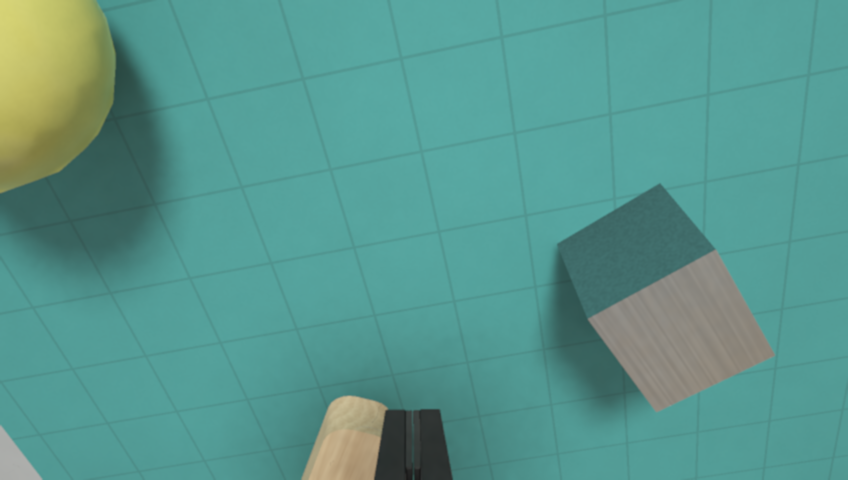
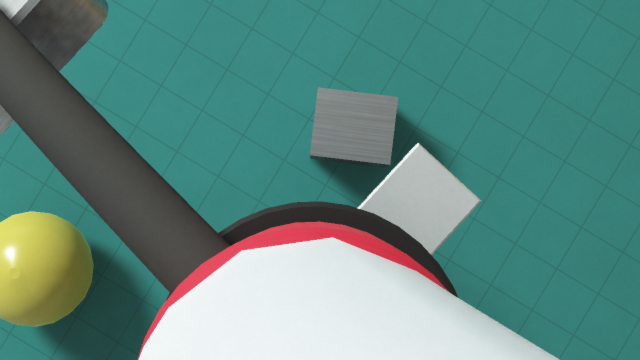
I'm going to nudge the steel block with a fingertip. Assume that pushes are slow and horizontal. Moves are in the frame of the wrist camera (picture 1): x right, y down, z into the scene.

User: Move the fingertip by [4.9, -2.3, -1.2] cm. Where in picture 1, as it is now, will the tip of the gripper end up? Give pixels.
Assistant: [640, 333]

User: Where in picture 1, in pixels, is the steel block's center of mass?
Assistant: [658, 295]

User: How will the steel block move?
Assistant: It slides along with almost no turn.

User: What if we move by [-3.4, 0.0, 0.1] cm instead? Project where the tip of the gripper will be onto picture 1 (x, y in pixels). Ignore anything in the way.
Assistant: [267, 425]

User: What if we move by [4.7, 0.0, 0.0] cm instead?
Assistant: [613, 425]

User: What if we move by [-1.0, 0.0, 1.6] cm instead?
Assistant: [375, 408]
